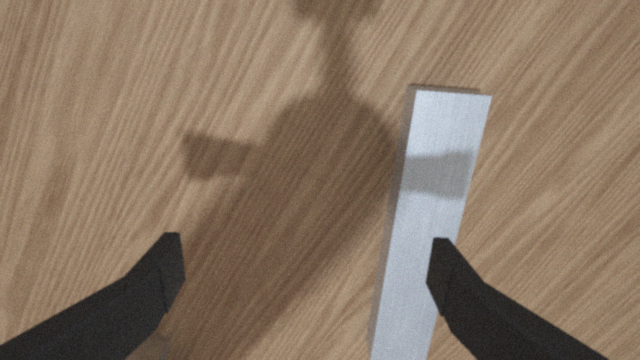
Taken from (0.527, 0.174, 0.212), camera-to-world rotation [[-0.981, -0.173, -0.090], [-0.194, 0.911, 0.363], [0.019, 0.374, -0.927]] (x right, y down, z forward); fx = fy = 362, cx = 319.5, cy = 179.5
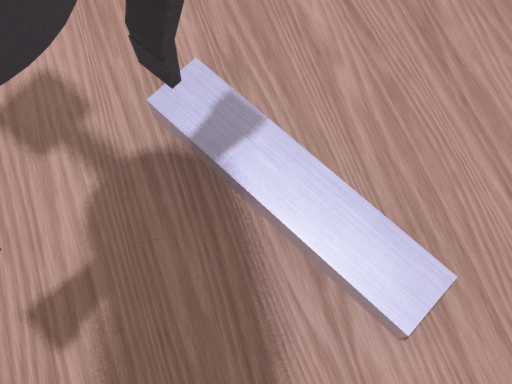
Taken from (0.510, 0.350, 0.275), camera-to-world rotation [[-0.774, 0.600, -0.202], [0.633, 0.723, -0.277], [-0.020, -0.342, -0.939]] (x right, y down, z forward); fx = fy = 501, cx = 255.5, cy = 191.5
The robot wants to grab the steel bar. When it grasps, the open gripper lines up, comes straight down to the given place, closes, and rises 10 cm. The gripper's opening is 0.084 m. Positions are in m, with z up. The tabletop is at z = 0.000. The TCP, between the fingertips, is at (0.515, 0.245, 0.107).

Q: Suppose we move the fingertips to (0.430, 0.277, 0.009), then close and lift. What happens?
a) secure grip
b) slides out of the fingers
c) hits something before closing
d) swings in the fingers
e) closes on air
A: a

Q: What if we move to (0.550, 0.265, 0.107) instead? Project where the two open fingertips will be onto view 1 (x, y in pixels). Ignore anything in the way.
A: (80, 289) and (320, 293)

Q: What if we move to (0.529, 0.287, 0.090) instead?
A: (158, 313) and (357, 315)

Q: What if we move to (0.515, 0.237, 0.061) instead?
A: (218, 183) and (403, 188)

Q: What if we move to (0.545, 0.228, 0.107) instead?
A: (92, 197) and (358, 202)

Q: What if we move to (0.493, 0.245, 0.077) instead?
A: (260, 223) and (457, 227)

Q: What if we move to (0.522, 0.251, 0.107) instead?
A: (161, 268) and (404, 272)
